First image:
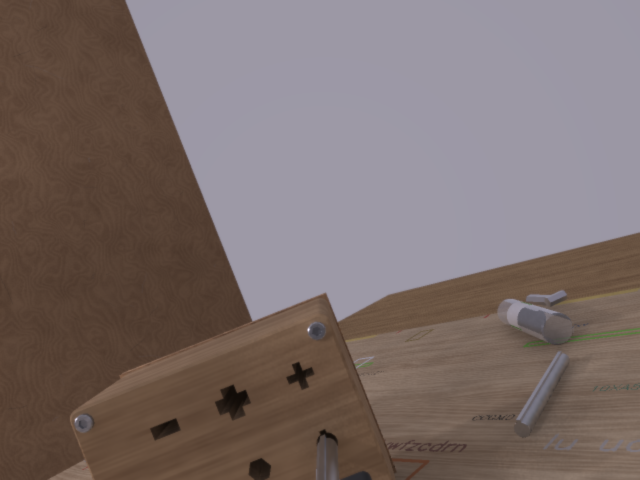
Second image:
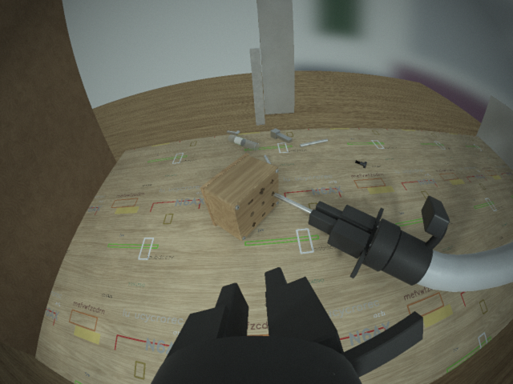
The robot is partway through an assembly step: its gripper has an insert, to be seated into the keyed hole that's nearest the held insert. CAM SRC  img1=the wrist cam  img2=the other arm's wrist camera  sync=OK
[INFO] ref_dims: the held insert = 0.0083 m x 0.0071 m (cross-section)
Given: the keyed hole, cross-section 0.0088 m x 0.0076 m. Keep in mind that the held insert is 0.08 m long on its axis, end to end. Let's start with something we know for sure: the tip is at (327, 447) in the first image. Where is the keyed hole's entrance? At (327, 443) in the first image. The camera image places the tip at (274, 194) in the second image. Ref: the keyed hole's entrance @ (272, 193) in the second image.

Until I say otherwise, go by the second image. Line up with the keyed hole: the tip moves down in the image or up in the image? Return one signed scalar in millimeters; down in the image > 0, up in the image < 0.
0

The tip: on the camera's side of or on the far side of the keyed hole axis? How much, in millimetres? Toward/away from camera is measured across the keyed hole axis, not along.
0 mm
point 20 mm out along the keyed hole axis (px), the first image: (327, 464)
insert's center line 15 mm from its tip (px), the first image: (327, 463)
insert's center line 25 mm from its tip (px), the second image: (288, 201)
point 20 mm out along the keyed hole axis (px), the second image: (283, 198)
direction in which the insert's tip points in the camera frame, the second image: [-0.78, -0.39, 0.49]
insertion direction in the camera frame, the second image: [-0.78, -0.39, 0.49]
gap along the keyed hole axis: 4 mm
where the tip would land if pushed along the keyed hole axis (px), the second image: (272, 193)
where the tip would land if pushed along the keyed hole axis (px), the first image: (327, 443)

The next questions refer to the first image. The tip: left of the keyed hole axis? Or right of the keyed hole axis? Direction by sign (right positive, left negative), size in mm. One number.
0
